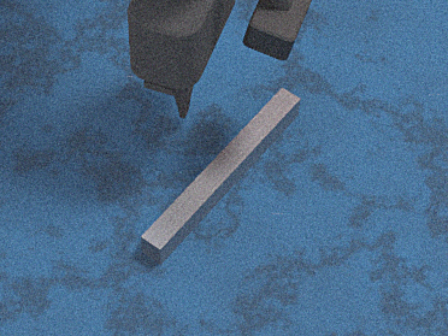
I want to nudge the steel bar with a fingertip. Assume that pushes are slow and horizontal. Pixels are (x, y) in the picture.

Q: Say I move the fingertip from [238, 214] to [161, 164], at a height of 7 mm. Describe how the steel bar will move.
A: It slides, and turns clockwise by about 35° (seen from above).
